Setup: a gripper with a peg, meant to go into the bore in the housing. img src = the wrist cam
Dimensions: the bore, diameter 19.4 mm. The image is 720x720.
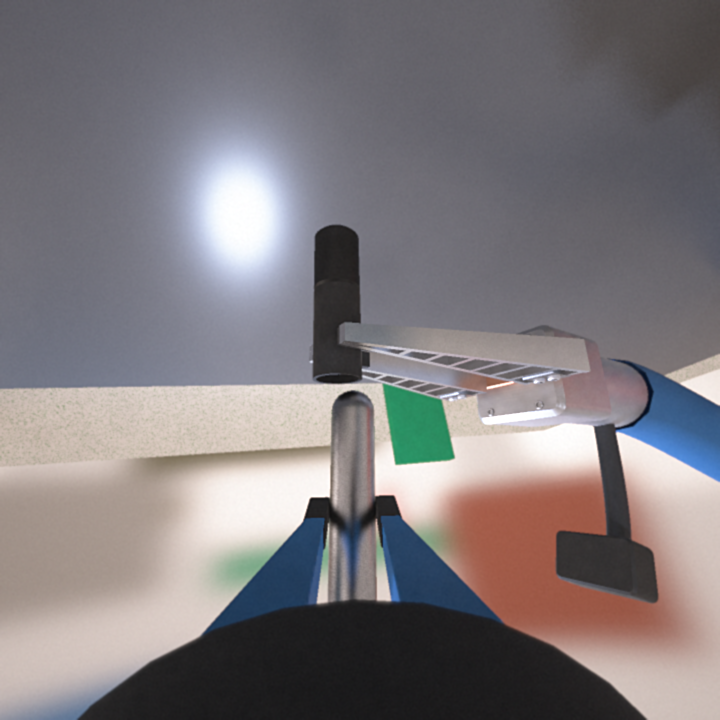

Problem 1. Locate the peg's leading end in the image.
(353, 390)
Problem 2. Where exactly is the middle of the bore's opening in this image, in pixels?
(337, 379)
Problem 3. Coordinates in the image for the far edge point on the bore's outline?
(338, 383)
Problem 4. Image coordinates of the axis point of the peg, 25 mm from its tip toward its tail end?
(352, 448)
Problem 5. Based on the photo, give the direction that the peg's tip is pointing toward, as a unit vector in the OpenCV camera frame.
[0.00, -0.96, 0.28]
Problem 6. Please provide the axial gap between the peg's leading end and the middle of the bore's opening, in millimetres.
5
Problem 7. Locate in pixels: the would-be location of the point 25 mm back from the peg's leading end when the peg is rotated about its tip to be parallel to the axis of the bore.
(354, 448)
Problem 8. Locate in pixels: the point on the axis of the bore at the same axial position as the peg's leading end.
(337, 390)
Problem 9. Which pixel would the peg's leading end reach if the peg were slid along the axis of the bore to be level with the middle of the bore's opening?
(352, 380)
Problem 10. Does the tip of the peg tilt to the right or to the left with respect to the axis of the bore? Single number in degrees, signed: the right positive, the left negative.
1
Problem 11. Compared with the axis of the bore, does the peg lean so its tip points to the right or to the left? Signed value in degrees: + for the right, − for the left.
1
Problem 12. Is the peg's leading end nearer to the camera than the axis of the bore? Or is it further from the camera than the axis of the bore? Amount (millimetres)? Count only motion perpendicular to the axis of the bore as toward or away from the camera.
2 mm further
